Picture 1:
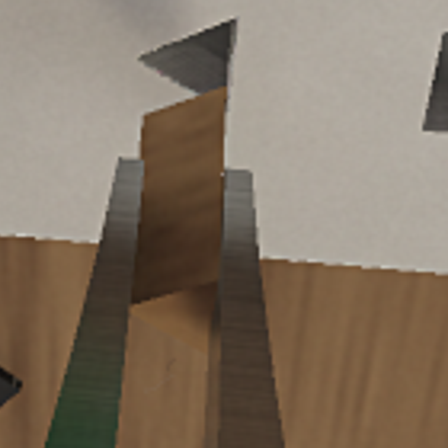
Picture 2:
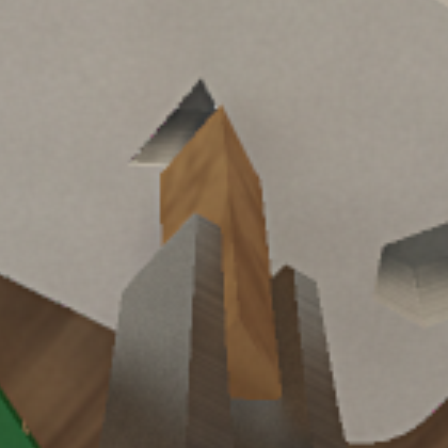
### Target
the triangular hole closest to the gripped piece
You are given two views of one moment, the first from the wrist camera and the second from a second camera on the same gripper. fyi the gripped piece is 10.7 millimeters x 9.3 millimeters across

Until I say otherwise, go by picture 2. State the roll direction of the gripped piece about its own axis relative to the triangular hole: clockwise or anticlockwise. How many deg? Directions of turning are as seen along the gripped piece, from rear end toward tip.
1° clockwise

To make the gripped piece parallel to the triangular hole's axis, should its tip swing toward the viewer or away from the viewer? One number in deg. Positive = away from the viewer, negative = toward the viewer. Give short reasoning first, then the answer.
Tip at x=214, y=154
30 mm back along its center line: x=227, y=345
If it were straight, that would be at x=220, y=352
The difference has a component of 6.6 px toward the viewer
At about 8.36 px/mm, that's 6.6 / 8.36 = 0.8 mm
Its rear end leans asin(0.8 / 30) = 2° that way, so its tip points away from the viewer
=> -2

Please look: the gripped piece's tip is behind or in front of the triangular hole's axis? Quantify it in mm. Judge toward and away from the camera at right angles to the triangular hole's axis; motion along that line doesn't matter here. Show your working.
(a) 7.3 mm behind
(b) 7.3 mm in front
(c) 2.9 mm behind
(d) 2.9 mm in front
Picture 2: tip at x=214, y=154, triangular hole at x=194, y=139
Picture 1: tip at x=195, y=120, triangular hole at x=199, y=63
Let g be the gap along the axis, d the offset away from picture 2's camera, and s the offset to the right in picture 2
s ≈ 2.1 mm
In picture 2 it looks 1.6 mm out along the axis: 0.58 g + 0.81 d - 0.01 s = 1.6
In picture 1 it looks 6.7 mm out along the axis: 0.54 g - 0.69 d + 0.48 s = 6.7
Solving: g = 6.8 mm, d = -2.9 mm
=> d

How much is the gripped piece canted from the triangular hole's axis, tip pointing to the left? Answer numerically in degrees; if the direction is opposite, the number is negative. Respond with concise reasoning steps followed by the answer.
Tip at x=214, y=154
30 mm back along its center line: x=227, y=345
If it were straight, that would be at x=220, y=352
The difference has a component of 7.0 px to the right
At about 11.27 px/mm, that's 7.0 / 11.27 = 0.6 mm
Its rear end leans asin(0.6 / 30) = 1° that way, so its tip points to the left
=> 1
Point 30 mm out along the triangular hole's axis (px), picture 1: x=189, y=218
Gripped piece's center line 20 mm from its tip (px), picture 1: x=187, y=230
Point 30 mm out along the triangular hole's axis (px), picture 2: x=197, y=325
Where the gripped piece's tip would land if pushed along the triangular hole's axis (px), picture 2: x=212, y=116
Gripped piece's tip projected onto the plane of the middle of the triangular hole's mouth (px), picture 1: x=197, y=88

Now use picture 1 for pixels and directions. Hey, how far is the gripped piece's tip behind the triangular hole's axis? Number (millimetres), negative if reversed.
3.5

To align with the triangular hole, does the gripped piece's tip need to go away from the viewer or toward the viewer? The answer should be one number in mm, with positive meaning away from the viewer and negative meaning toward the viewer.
-3.5
